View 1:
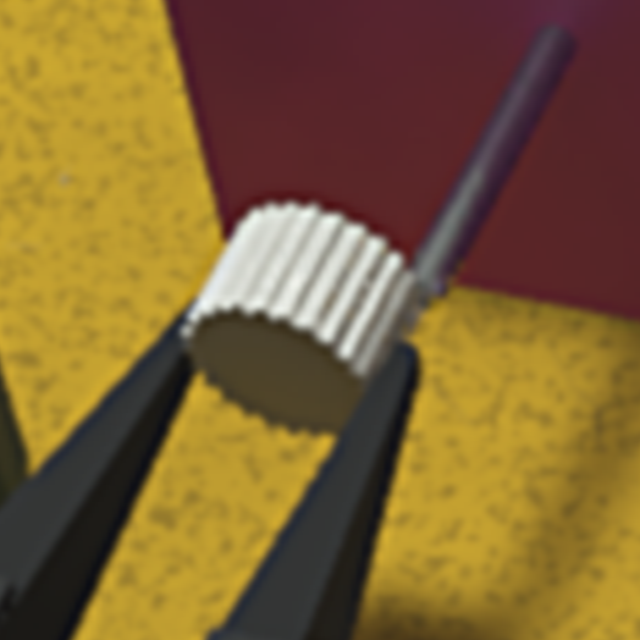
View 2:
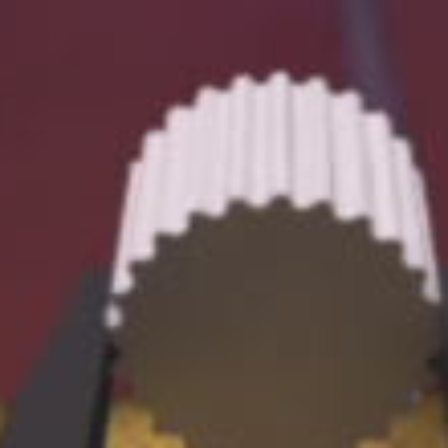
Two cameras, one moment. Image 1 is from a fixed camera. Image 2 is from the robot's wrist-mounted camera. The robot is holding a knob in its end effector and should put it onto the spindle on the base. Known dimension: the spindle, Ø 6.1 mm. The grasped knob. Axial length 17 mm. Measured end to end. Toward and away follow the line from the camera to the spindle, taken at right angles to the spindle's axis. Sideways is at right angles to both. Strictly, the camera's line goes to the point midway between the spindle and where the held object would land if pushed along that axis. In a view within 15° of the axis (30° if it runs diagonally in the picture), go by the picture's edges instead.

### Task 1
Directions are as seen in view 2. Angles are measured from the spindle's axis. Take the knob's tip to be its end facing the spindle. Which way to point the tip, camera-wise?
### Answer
Away from the camera.
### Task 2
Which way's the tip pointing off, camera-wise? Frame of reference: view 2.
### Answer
Toward the camera.
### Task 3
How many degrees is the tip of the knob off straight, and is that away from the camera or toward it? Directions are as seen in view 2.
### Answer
4°, toward the camera
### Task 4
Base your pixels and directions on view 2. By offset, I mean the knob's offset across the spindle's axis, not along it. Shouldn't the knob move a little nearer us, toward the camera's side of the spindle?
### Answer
No
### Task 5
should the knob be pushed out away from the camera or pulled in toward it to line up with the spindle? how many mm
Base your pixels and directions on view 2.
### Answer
pushed out away from the camera, 5.0 mm
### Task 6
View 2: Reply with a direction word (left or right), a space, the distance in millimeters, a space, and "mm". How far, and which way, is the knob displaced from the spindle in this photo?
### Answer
left 10.4 mm
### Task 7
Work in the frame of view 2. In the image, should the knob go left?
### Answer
No
